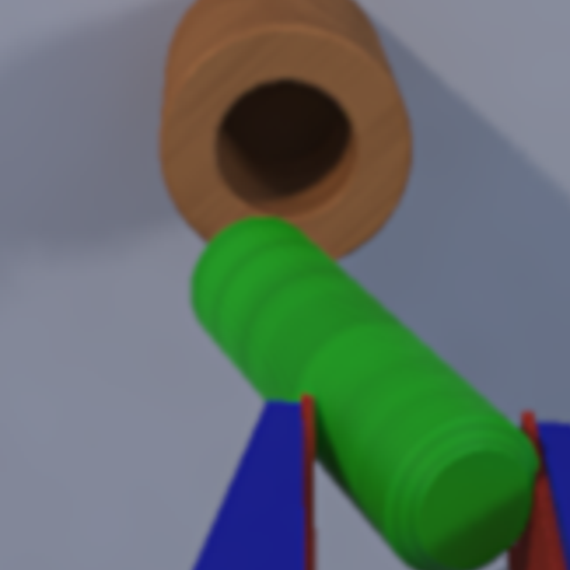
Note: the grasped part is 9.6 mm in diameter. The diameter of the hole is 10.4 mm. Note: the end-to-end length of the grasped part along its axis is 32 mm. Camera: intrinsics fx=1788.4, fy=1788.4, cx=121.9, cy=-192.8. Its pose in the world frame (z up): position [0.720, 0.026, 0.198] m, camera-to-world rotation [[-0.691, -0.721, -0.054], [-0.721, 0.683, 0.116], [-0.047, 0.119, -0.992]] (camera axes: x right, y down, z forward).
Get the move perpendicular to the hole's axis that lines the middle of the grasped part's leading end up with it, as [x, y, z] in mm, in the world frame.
[2.6, -6.7, 0.0]

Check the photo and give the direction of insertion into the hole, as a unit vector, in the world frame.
[0.00, 0.00, -1.00]

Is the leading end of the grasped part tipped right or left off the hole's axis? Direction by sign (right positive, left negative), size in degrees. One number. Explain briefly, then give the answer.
Leading end at [246, 273]
30 mm back along its center line: [459, 493]
If it were straight, that would be at [259, 486]
The difference has a component of 200.5 px right
At about 18.61 px/mm, that's 200.5 / 18.61 = 10.8 mm
Its tail end leans asin(10.8 / 30) = 21° that way, so its leading end points left
Answer: -21

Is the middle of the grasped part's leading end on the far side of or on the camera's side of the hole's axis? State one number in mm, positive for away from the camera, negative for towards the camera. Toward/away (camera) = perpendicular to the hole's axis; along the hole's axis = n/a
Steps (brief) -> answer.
Leading end at [246, 273], hole at [285, 150]
Gap along the axis ≈ 7.7 mm
Pushed straight in, it lands at [244, 234]
Its miss has a component of 80.7 px away from the camera
Scale that way ≈ 13.06 px/mm
Offset = 80.7 / 13.06 = 6.2 mm
Answer: 6.2

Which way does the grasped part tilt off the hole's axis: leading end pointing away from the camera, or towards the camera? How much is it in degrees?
5° towards

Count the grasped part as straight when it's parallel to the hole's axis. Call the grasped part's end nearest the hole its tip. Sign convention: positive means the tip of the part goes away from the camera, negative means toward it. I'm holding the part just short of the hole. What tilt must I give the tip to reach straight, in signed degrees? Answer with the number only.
5

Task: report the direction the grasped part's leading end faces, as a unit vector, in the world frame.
[0.28, 0.23, -0.93]

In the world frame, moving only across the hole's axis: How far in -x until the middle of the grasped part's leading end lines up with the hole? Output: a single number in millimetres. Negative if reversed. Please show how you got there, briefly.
Move right ≈ 3.7 mm, along [-0.61, -0.79, 0.00]
Move away from the camera ≈ -6.2 mm, along [-0.79, 0.61, 0.00]
x: 3.7 × -0.61 + -6.2 × -0.79 = 2.6 mm
Answer: -2.6

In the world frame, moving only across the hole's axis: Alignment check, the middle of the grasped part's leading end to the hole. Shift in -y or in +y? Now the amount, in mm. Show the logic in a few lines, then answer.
Move right ≈ 3.7 mm, along [-0.61, -0.79, 0.00]
Move away from the camera ≈ -6.2 mm, along [-0.79, 0.61, 0.00]
y: 3.7 × -0.79 + -6.2 × 0.61 = -6.7 mm
Answer: 6.7 mm -y

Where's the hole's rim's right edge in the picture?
[356, 144]

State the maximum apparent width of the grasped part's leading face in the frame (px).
98

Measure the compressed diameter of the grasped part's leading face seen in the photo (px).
83

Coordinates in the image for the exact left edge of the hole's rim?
[215, 156]

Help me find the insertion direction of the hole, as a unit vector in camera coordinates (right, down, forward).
[0.05, -0.12, 0.99]

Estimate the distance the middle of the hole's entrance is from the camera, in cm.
13.5 cm

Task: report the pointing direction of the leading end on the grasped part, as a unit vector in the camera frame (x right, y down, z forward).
[-0.32, -0.15, 0.93]
